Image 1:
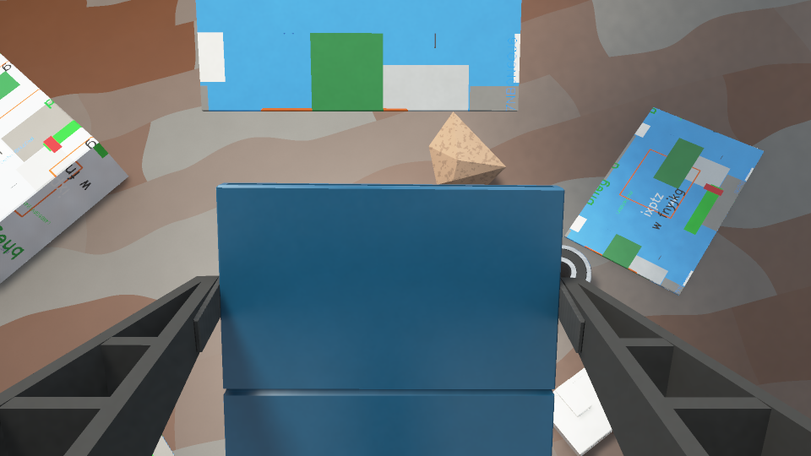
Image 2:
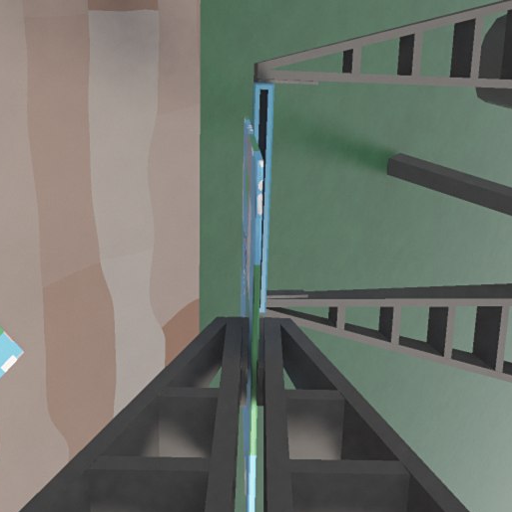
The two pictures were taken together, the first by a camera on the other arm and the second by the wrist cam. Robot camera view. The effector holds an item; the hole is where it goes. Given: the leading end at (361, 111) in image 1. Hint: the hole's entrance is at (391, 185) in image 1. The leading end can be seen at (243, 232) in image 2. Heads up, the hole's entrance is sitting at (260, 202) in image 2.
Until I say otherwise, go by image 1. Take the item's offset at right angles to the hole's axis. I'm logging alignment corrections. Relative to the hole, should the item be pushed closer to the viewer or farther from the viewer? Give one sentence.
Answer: It should be pushed closer to the viewer.

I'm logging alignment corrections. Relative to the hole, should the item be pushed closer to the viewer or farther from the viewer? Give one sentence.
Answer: It should be pushed closer to the viewer.

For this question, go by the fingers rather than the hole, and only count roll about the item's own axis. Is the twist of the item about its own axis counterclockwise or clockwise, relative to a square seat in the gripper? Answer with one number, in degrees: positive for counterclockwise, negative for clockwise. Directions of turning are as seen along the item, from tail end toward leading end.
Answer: 0

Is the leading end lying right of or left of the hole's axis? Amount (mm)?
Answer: 5 mm left

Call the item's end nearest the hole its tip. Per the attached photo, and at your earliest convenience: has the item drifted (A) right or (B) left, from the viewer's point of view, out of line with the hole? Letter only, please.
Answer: B

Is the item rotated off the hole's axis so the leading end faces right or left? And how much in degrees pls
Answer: 1° right

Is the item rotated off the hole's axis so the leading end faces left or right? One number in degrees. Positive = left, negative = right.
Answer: -1

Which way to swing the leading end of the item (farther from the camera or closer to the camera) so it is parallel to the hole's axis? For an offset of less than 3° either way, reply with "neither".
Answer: neither

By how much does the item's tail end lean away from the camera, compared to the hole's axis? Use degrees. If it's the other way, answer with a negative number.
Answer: -1

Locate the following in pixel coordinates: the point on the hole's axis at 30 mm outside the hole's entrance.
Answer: (392, 0)

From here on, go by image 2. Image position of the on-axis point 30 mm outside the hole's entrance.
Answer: (262, 224)

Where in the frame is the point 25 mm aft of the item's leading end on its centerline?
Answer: (245, 257)

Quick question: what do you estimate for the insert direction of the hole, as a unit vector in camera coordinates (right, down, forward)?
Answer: [-0.03, -0.24, 0.97]

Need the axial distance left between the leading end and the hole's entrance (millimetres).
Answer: 12

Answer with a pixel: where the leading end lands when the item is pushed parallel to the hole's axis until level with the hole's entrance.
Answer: (244, 222)

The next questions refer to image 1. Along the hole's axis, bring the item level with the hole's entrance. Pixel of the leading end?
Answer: (361, 182)
